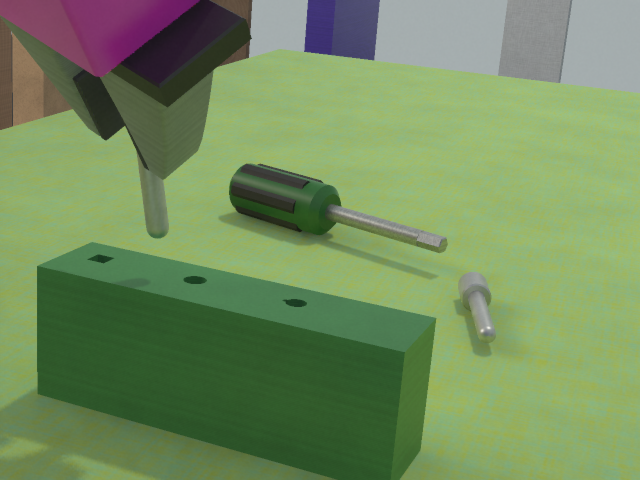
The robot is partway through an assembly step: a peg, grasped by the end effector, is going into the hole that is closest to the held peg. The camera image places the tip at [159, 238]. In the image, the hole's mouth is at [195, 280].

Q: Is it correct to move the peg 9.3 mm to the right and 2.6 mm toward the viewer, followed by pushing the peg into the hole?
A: Not yet. Tilt the peg's rear end 9° to the right and 7° toward the viewer, pivoting on its tip. Then make that move, and slide it straight in.
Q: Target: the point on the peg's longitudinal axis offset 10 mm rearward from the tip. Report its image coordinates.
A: [154, 198]
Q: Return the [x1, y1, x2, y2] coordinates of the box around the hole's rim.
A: [183, 276, 206, 284]
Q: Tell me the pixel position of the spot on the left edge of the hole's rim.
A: [183, 279]
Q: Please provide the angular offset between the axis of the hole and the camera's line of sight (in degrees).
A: 70
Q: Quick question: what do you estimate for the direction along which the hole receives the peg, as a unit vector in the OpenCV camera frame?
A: [-0.08, 0.95, 0.30]
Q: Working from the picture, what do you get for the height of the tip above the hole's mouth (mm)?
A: 9.7
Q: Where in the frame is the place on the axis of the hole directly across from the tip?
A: [196, 242]
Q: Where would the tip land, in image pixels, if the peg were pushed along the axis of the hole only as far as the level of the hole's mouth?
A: [157, 275]
